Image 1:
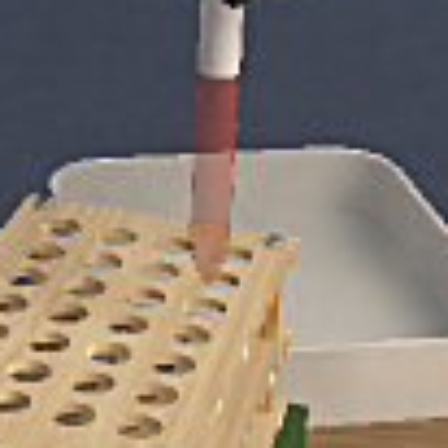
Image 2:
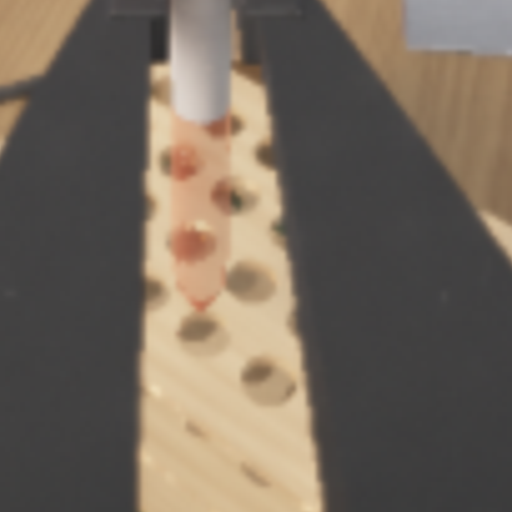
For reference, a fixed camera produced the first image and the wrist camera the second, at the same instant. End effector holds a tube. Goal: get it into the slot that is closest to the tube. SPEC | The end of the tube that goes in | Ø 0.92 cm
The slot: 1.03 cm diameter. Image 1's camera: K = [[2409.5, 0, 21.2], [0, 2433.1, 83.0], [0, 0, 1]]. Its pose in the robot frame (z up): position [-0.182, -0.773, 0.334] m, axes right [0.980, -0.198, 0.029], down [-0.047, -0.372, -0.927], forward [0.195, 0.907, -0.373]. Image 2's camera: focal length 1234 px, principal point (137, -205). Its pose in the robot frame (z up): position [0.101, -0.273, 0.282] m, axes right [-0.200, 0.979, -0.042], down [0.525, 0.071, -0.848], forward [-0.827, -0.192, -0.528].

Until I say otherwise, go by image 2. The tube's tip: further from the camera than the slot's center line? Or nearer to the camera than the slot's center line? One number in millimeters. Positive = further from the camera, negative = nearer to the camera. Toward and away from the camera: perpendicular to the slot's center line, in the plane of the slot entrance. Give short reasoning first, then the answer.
Image 2: leading end at (200, 307), slot at (204, 334)
Image 1: leading end at (206, 282), slot at (188, 335)
Let g be the gap along the axis, d the offset away from image 2's camera, and s the offset to the right in image 2
s ≈ -0.6 mm
In image 2 it looks 4.4 mm out along the axis: 0.57 g + 0.82 d = 4.4
In image 1 it looks 12.0 mm out along the axis: 0.89 g - 0.21 d + 0.41 s = 12.0
Solving: g = 12.9 mm, d = -3.6 mm
Answer: -3.6

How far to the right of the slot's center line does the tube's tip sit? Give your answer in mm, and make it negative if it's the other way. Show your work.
Leading end at (200, 307), slot at (204, 334)
Gap along the axis ≈ 13.0 mm
Pushed straight in, it lands at (201, 351)
Its miss has a component of 3.1 px to the left
Scale that way ≈ 5.39 px/mm
Offset = 3.1 / 5.39 = 0.6 mm
Answer: -0.6
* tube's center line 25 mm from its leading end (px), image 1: (212, 181)
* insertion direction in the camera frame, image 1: [-0.03, 0.93, 0.37]
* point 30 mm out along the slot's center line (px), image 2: (201, 227)
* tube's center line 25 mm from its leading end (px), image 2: (200, 213)
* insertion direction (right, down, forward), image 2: [0.04, 0.85, 0.53]
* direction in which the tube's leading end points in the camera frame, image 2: [0.02, 0.85, 0.53]
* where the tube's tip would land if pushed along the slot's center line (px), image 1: (203, 333)
